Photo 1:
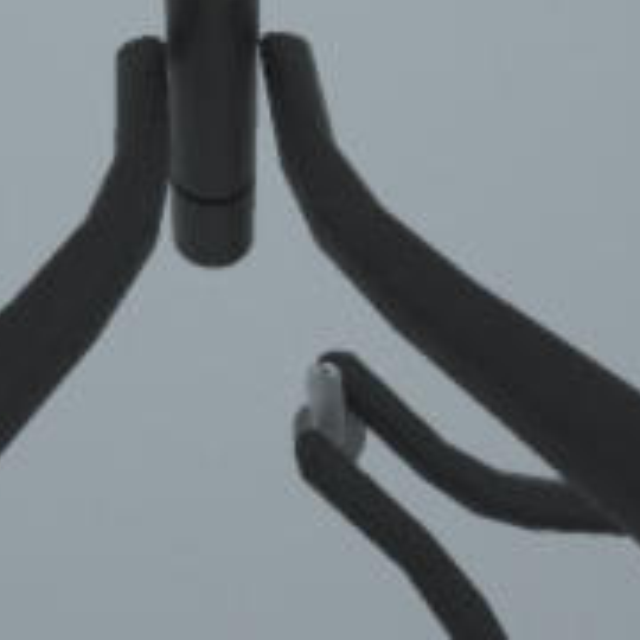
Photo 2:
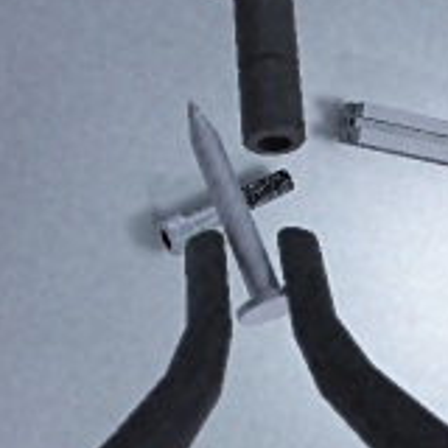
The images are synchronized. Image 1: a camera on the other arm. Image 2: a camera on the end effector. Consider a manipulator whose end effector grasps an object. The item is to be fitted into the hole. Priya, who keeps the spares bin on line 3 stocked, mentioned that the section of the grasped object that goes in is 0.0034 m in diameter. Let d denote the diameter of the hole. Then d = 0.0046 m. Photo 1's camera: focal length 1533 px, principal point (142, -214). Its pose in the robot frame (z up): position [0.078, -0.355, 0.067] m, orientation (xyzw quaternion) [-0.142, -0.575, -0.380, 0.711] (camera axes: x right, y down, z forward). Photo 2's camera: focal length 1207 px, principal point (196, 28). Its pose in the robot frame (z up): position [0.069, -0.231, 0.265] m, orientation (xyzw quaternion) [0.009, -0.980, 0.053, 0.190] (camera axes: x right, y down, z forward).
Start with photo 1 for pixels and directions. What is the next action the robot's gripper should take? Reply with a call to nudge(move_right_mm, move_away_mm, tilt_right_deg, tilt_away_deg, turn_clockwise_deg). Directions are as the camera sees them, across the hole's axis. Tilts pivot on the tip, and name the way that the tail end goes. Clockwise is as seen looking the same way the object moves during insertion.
nudge(-10.5, 13.1, -4, -17, 0)
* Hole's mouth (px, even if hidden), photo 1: (213, 235)
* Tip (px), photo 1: (321, 366)
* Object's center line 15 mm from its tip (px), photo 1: (326, 407)
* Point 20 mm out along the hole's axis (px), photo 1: (213, 350)
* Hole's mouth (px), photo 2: (274, 143)
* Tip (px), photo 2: (189, 100)
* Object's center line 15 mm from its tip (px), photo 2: (234, 214)
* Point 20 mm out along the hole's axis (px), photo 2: (286, 299)
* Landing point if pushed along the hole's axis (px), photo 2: (189, 98)
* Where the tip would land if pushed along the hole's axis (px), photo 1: (321, 364)
